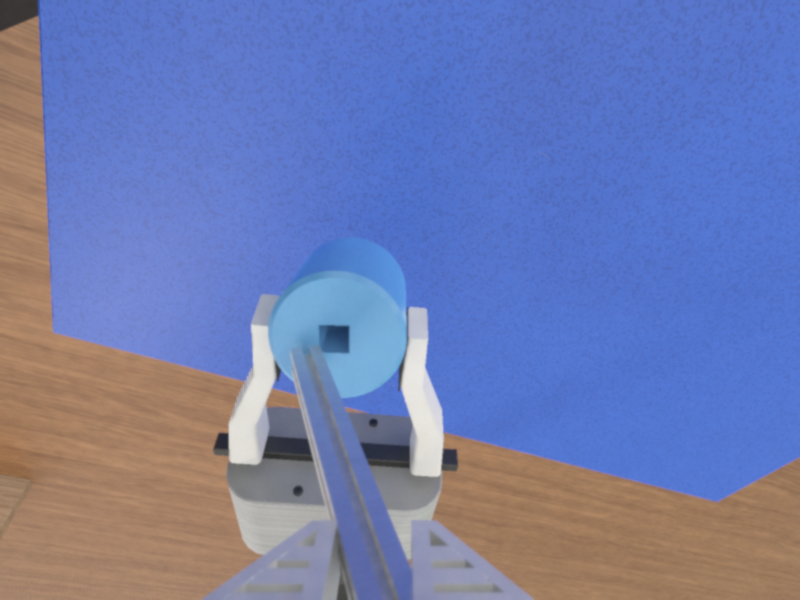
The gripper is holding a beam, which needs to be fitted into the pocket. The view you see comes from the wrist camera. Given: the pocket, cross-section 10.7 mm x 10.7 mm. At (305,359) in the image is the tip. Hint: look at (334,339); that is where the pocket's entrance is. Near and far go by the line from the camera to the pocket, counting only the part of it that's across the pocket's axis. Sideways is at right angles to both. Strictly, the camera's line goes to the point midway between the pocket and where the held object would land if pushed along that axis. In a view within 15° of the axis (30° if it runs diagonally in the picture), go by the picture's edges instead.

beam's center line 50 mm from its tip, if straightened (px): (268,449)
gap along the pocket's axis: 4.2 mm
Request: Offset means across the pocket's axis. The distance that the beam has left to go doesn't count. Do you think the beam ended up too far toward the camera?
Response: No
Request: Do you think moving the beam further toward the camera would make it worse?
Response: No
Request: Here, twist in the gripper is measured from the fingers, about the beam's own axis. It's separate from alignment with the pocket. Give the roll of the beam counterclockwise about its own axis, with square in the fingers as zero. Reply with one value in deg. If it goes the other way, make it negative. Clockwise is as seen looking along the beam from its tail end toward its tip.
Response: +0.1
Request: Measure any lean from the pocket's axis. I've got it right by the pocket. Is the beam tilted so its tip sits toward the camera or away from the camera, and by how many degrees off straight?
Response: Tip away from the camera, 7.2°
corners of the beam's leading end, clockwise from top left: (290,348), (319,344), (321,370), (292,374)
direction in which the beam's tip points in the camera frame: [-0.31, -0.33, 0.89]
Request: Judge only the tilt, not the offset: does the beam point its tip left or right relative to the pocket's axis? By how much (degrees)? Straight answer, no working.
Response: left, 16.9°
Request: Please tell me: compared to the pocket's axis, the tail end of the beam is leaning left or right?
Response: right
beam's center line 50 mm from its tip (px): (332,442)
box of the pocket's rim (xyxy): [318, 324, 349, 353]
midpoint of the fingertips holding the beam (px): (374,548)
